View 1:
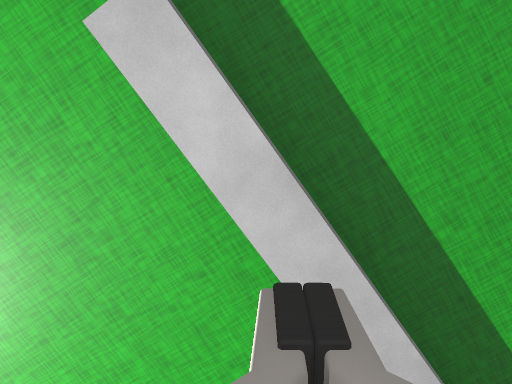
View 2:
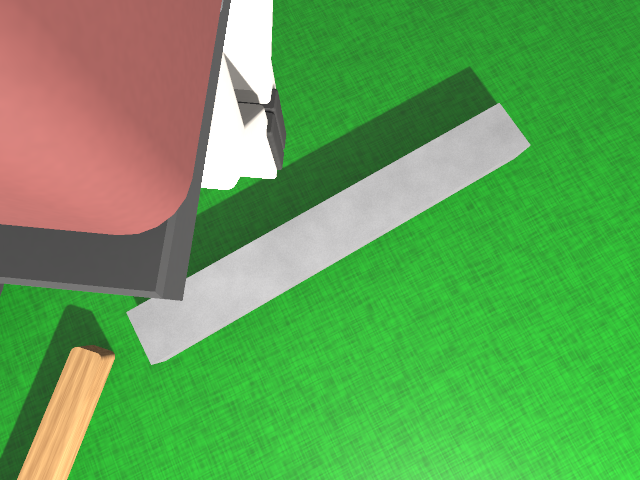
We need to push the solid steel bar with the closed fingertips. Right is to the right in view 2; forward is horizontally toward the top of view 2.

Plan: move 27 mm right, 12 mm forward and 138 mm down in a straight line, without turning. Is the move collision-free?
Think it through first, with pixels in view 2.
Path of the gripper's tip: [254, 148] to [332, 221]
Height above the table: 146 mm to 7 mm
After 128 mm, a finger hits the solid steel bar at [317, 208].
Answer: No.
